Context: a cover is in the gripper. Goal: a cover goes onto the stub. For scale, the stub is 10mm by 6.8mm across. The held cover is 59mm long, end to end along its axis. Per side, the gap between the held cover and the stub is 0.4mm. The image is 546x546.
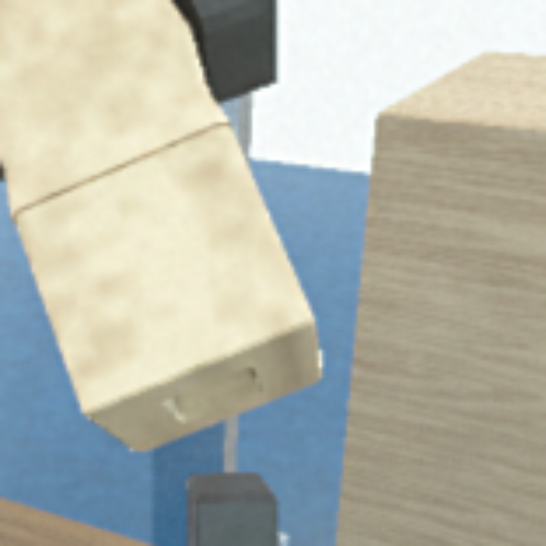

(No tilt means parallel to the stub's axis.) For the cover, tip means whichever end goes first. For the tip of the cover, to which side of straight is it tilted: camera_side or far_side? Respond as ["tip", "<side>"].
["tip", "camera_side"]
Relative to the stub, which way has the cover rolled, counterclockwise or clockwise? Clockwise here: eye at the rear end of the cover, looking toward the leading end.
Clockwise
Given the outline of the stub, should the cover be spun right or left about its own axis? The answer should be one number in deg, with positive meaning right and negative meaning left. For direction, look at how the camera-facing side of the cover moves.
9
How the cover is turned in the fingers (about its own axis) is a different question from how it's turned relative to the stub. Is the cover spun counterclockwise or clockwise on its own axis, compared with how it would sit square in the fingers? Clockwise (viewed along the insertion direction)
Clockwise
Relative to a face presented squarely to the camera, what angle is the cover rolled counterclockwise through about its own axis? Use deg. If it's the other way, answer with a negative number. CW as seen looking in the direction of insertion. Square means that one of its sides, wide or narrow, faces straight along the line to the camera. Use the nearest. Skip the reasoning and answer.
-3
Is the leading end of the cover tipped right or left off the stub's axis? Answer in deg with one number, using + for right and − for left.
20
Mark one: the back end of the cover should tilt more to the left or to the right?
right
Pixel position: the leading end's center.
(215, 396)
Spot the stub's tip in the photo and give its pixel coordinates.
(229, 482)
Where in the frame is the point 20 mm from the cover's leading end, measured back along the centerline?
(133, 190)
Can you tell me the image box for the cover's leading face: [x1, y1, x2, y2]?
[81, 320, 324, 455]
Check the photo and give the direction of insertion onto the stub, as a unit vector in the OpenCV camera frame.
[0.03, 1.00, 0.08]
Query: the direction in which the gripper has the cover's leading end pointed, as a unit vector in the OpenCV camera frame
[0.34, 0.90, -0.28]
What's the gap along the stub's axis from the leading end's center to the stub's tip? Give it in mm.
8 mm
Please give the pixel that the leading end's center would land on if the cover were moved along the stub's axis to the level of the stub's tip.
(217, 485)
